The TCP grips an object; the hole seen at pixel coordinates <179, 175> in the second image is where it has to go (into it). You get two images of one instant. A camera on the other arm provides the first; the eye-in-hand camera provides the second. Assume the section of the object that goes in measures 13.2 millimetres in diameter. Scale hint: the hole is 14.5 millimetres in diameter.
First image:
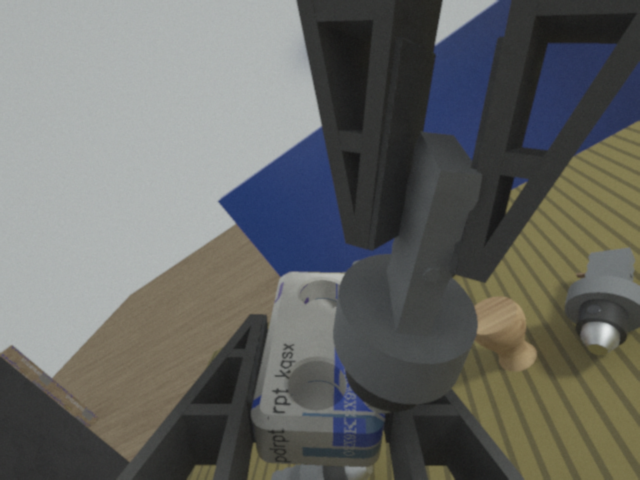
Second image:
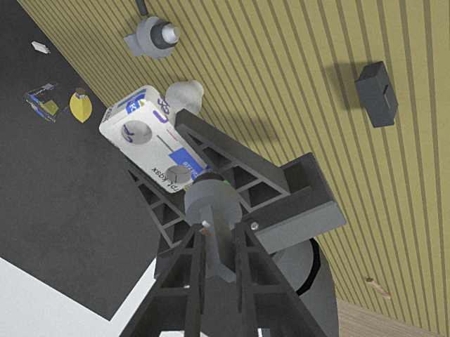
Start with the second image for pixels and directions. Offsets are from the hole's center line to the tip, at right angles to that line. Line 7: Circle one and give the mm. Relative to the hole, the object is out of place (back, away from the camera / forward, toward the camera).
Forward, toward the camera, 3.4 mm
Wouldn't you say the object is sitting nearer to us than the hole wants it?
Yes
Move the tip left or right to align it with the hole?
left
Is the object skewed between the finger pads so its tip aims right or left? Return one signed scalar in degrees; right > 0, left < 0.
-8
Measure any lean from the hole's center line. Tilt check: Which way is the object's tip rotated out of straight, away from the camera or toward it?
The tip is rotated 3° away from the camera.
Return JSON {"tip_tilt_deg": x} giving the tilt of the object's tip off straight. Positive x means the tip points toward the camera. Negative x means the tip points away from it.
{"tip_tilt_deg": -3}
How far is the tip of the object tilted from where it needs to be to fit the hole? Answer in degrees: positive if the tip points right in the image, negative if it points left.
-5°
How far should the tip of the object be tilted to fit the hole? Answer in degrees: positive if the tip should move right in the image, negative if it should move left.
+5°
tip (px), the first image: [379, 400]
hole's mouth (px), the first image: [317, 381]
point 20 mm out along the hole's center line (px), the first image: [316, 321]
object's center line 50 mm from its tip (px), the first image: [432, 207]
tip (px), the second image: [206, 173]
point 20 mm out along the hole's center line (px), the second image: [177, 203]
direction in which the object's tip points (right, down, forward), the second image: [-0.17, -0.64, 0.75]
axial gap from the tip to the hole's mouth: 2.1 mm
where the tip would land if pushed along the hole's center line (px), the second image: [206, 171]
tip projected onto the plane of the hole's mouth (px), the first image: [378, 405]
